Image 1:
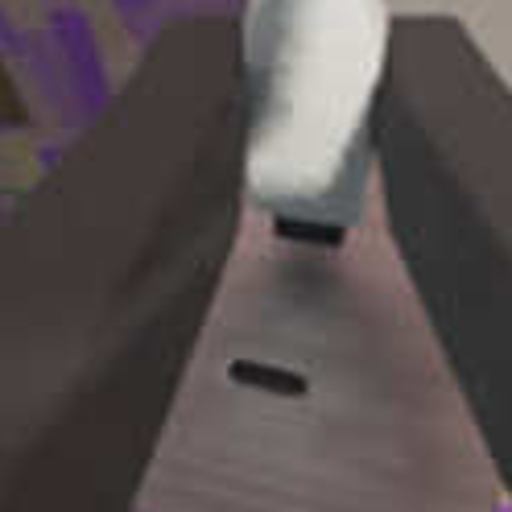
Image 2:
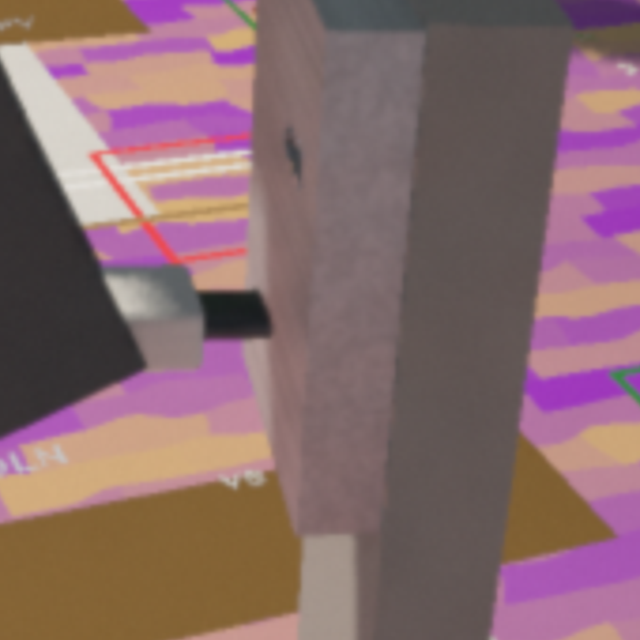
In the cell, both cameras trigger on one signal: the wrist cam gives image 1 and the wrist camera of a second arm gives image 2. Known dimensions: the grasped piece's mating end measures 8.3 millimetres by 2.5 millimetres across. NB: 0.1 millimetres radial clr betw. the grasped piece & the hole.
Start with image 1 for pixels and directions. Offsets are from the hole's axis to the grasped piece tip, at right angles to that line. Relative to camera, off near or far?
Far

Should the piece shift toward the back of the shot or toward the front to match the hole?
Toward the front

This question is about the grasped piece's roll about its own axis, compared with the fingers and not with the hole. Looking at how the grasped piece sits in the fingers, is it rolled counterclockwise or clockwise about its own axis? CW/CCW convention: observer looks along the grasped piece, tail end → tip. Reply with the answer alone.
Clockwise

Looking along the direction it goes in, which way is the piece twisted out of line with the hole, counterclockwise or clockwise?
It's twisted 5° counterclockwise out of line.

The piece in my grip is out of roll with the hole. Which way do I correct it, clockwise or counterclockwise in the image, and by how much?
Clockwise, by 5°.

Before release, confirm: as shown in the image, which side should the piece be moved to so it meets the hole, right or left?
Left
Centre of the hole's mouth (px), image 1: (267, 378)
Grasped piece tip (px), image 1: (308, 235)
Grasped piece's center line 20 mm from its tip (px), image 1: (312, 115)
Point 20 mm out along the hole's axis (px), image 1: (266, 265)
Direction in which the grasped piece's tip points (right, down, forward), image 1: [-0.01, 0.72, 0.70]
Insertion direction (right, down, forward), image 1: [-0.01, 0.72, 0.70]
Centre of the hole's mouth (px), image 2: (294, 155)
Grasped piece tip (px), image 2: (265, 313)
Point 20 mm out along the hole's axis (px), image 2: (77, 158)
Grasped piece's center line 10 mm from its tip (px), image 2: (163, 317)
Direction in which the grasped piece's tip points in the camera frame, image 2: [0.97, -0.06, 0.25]
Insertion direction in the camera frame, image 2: [0.97, -0.06, 0.25]
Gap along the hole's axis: 2.0 mm
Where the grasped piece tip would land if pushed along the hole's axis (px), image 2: (286, 312)
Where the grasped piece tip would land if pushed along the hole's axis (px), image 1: (308, 246)
